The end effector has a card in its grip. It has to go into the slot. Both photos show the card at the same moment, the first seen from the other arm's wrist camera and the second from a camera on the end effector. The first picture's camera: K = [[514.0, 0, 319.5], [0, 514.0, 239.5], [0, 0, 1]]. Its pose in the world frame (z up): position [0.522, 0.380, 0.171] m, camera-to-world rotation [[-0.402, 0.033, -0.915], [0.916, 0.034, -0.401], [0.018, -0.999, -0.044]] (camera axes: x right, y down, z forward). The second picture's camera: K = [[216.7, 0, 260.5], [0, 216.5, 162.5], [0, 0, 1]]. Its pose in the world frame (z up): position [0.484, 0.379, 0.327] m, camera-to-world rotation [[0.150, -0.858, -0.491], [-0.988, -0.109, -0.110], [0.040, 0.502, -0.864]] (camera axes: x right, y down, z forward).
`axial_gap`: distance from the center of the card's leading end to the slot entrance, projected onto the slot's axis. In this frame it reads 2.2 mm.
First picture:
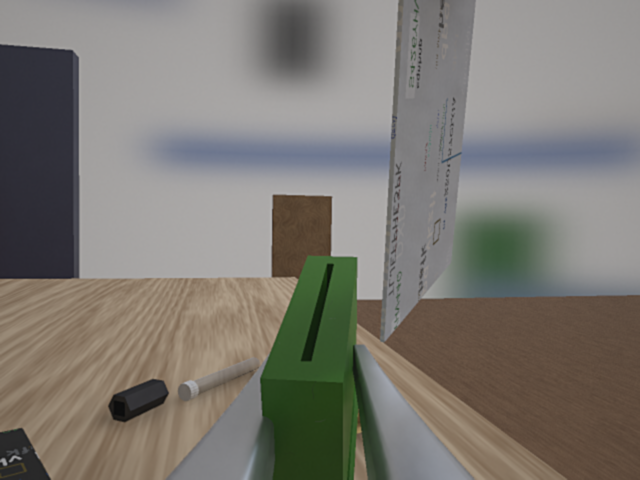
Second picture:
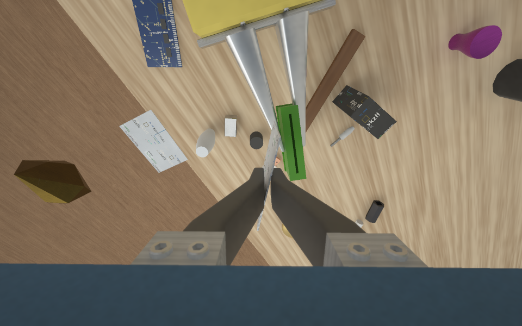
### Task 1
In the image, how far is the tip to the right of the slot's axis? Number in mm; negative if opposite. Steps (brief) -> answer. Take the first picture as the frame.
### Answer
Tip at [421, 295], slot at [320, 302]
Gap along the axis ≈ 2.2 mm
Pushed straight in, it lands at [421, 303]
Its miss has a component of 100.7 px to the right
Scale that way ≈ 4.09 px/mm
Offset = 100.7 / 4.09 = 24.6 mm
Answer: 24.6

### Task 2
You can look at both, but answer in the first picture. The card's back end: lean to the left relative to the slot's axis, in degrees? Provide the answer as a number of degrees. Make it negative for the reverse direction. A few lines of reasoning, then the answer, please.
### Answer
Tip at [421, 295]
50 mm back along its center line: [438, 80]
If it were straight, that would be at [433, 80]
The difference has a component of 6.2 px to the right
At about 4.75 px/mm, that's 6.2 / 4.75 = 1.3 mm
Its back end leans asin(1.3 / 50) = 1° that way, so its tip points to the left
Answer: -1

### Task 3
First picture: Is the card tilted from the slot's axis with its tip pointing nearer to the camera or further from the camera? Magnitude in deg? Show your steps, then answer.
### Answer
Tip at [421, 295]
50 mm back along its center line: [438, 80]
If it were straight, that would be at [433, 80]
The difference has a component of 0.4 px further from the camera
At about 0.53 px/mm, that's 0.4 / 0.53 = 0.8 mm
Its back end leans asin(0.8 / 50) = 1° that way, so its tip points nearer to the camera
Answer: 1° nearer

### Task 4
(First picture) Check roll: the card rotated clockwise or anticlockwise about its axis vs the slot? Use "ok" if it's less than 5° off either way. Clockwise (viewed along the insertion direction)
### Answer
Clockwise

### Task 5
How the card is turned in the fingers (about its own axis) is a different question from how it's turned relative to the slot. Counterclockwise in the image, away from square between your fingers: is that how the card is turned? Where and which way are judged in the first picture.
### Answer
No

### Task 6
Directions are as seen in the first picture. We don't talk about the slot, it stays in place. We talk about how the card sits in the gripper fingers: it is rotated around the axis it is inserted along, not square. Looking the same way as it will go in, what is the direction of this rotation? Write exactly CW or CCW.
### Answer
CW

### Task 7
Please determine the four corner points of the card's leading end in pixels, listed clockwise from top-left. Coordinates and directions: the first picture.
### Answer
[446, 264], [449, 264], [386, 340], [382, 339]

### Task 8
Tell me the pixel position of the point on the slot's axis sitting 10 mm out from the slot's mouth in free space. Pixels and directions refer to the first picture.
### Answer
[320, 264]

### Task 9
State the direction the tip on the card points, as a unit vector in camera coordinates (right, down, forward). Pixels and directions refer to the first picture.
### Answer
[-0.01, 0.96, 0.29]

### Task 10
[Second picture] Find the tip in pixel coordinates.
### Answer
[267, 150]

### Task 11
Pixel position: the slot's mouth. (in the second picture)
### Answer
[293, 144]

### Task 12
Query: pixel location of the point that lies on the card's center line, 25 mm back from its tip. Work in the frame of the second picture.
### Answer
[267, 157]

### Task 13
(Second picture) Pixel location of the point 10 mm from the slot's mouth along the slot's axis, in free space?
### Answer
[295, 146]

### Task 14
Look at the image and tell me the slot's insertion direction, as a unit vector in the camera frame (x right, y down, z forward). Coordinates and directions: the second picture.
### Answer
[0.00, -0.26, 0.97]

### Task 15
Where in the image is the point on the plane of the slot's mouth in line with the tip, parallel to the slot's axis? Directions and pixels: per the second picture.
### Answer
[267, 150]

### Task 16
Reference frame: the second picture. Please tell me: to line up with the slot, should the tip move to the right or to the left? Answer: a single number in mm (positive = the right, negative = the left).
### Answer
24.1

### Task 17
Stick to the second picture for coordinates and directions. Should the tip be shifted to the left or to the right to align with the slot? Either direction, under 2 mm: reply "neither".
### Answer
Right
